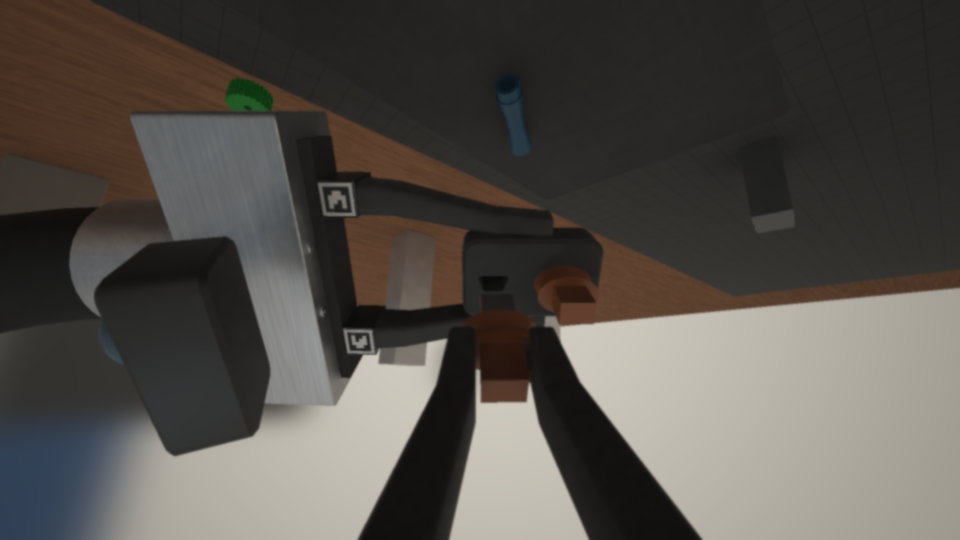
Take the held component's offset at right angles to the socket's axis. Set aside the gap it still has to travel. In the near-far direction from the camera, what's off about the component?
It's too near the camera.
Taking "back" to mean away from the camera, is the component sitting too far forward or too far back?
too far forward
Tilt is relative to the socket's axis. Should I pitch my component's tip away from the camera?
Yes.
